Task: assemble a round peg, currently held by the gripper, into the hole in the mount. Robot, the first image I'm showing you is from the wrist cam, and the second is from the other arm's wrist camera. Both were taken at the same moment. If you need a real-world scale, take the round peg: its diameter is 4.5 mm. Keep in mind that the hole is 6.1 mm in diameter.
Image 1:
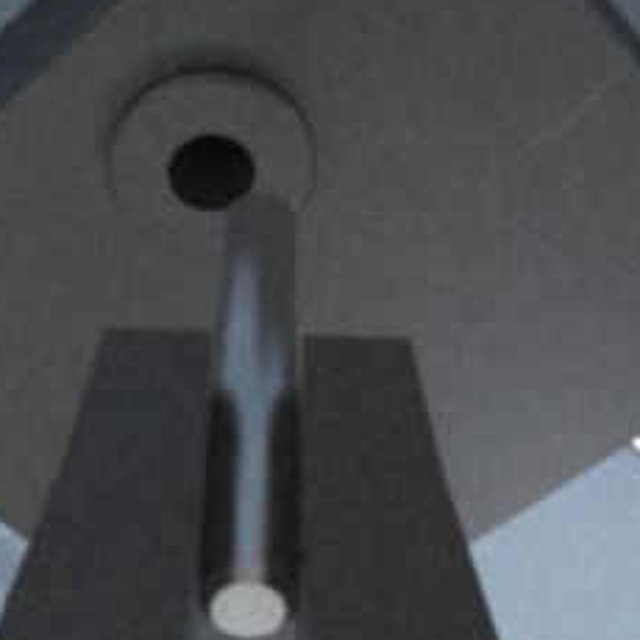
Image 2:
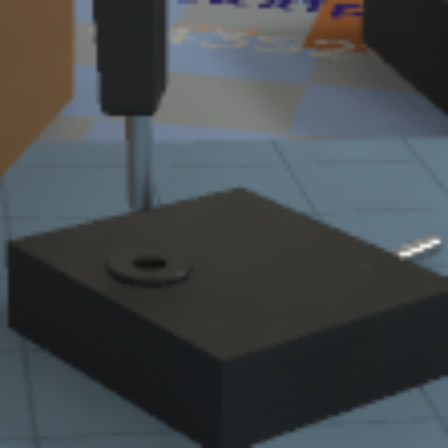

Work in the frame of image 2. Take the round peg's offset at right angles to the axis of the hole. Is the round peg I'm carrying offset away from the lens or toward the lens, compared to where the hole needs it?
It's offset away from the lens.
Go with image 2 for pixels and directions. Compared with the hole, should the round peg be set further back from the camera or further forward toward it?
Further forward
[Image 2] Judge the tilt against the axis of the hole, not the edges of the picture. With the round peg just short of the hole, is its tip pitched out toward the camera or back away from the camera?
Back away from the camera
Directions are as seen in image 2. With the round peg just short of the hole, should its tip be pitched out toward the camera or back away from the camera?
Out toward the camera
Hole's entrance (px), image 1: (211,173)
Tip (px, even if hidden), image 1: (260,219)
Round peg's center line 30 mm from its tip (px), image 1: (250,545)
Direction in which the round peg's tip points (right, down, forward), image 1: [0.02, -0.59, 0.81]
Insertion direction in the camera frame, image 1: [-0.03, -0.62, 0.79]
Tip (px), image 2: (141,208)
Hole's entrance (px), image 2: (149,263)
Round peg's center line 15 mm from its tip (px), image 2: (139,126)
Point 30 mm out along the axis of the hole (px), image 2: (152,97)
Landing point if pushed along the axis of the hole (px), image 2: (140,256)
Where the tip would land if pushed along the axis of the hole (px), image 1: (255,149)
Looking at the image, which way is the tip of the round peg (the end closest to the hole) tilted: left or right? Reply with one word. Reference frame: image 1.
right
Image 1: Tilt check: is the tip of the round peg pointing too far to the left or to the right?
right
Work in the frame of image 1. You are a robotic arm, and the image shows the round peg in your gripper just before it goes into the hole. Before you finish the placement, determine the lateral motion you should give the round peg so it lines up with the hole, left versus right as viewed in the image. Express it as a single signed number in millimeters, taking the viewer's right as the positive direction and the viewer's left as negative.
-3 mm
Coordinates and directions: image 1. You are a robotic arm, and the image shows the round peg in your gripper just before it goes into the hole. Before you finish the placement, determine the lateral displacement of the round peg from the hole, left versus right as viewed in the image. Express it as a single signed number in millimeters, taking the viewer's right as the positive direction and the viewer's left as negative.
+3 mm
